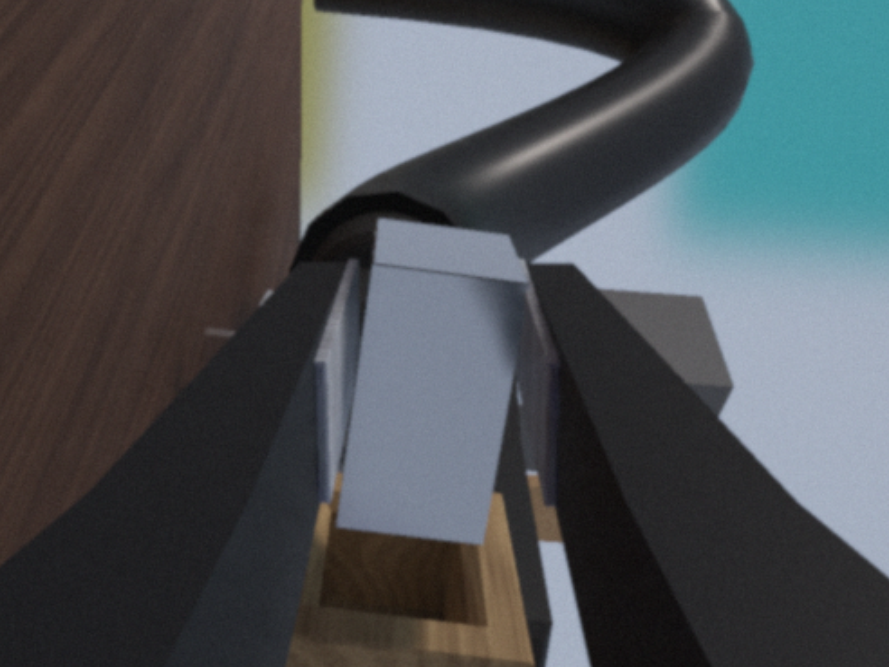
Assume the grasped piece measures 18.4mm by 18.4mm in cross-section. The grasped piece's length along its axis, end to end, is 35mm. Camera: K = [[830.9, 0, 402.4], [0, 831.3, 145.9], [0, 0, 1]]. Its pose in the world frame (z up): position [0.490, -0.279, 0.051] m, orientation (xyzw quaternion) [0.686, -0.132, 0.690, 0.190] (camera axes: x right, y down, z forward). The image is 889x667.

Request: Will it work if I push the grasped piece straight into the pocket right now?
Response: Yes. It's lined up and straight, so guide it straight in.
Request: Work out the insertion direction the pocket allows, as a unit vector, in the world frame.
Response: [-0.25, -0.97, -0.06]
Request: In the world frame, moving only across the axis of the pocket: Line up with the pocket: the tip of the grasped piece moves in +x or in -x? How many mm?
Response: 0.1 mm -x
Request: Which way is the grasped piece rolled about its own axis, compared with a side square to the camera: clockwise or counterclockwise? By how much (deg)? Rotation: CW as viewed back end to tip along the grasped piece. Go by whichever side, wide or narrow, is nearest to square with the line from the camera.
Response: 6.0° counterclockwise
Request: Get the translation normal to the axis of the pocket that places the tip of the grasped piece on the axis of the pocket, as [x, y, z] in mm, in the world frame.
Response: [-0.1, 0.0, -0.4]
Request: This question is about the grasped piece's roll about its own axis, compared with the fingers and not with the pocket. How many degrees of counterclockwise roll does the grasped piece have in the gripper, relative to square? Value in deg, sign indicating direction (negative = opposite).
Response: 2.3
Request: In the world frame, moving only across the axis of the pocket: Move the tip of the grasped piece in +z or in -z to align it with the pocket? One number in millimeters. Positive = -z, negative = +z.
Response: 0.4
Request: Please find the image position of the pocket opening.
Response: (396, 551)
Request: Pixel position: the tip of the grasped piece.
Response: (408, 491)
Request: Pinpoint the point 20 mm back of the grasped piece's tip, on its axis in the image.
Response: (430, 355)
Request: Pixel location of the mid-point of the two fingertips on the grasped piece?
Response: (436, 311)
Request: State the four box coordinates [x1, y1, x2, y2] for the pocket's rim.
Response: [320, 499, 471, 613]
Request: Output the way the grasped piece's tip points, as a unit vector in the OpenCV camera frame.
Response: [-0.14, 0.97, 0.20]
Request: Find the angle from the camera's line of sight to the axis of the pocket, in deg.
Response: 52.5
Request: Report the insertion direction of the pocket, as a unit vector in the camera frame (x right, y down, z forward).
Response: [-0.14, 0.97, 0.20]
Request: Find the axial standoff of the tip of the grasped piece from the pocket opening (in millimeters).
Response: 9.3
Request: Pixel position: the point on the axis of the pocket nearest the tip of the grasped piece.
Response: (406, 491)
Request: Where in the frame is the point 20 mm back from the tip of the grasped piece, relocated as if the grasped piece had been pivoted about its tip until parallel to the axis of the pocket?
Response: (431, 356)
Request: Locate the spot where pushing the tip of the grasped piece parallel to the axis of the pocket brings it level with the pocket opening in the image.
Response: (399, 551)
